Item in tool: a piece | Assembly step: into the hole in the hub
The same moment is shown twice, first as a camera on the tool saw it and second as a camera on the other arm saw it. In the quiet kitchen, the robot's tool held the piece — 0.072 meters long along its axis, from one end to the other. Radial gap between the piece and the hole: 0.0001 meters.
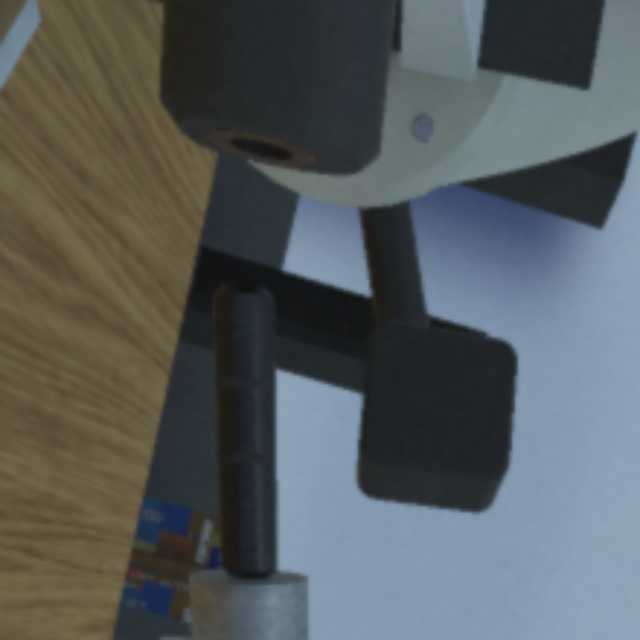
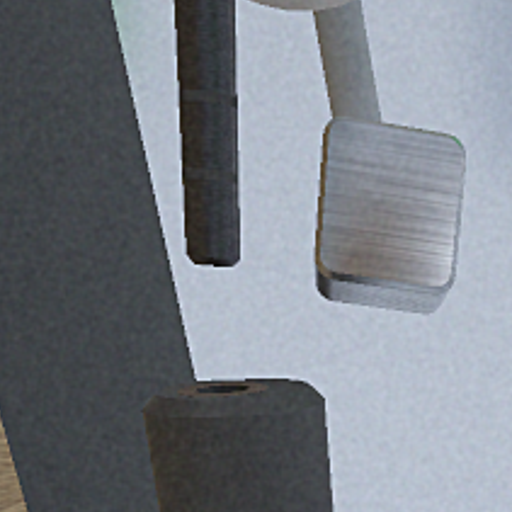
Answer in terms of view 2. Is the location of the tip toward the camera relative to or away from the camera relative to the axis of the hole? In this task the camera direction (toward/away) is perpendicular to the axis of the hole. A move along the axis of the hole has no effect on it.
Away
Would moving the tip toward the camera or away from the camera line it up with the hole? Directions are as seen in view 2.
Toward
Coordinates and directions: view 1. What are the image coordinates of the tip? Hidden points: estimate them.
(243, 287)
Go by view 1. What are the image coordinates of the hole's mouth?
(261, 148)
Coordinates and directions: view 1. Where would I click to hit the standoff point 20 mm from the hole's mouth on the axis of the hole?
(246, 352)
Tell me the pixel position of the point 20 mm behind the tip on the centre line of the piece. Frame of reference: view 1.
(247, 485)
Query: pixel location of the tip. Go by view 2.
(213, 265)
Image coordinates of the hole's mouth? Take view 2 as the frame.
(223, 389)
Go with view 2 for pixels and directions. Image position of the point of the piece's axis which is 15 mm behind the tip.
(208, 121)
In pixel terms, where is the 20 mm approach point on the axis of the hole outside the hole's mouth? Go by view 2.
(199, 207)
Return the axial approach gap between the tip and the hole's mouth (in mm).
13.9
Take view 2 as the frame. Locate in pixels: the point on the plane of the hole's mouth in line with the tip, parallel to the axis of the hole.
(228, 384)
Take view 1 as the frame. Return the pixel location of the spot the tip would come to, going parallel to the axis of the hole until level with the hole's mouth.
(254, 137)
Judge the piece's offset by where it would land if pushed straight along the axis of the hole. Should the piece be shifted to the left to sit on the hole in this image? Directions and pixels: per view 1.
No
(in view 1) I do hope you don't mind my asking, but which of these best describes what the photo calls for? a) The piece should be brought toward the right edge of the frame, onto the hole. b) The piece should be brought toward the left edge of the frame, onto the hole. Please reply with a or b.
a
